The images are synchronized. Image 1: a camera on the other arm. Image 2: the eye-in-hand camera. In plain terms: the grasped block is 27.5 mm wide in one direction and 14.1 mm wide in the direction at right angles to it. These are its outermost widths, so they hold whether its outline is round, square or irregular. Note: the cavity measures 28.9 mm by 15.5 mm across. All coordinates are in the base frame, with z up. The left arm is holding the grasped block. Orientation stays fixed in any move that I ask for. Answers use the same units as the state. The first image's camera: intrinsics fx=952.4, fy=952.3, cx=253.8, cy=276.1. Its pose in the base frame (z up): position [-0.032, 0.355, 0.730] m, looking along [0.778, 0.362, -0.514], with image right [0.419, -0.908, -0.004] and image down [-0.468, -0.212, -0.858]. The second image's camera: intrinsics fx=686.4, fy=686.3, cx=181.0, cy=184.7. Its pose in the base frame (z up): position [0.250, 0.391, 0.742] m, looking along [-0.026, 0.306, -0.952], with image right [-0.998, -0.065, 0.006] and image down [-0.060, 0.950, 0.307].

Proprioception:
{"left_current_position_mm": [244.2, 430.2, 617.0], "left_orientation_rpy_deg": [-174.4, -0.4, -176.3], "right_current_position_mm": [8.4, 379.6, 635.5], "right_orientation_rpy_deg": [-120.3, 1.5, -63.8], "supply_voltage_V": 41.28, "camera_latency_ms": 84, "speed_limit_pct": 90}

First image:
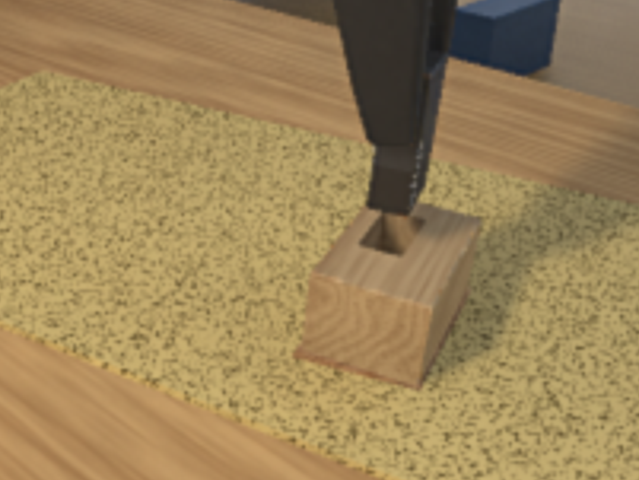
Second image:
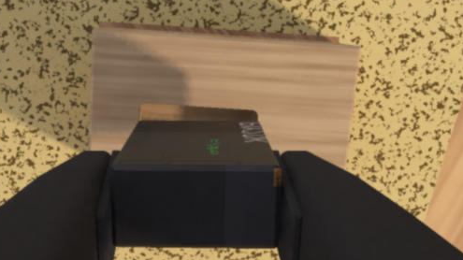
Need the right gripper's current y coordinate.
379.6
